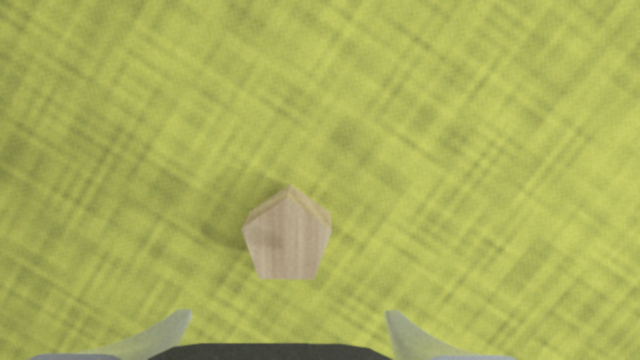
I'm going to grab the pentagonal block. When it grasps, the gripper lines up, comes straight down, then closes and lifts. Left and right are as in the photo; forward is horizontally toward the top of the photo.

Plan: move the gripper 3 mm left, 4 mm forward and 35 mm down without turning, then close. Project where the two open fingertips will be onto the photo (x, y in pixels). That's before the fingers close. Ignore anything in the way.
[205, 262] and [364, 263]

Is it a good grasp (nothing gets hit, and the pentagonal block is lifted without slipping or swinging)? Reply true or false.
false
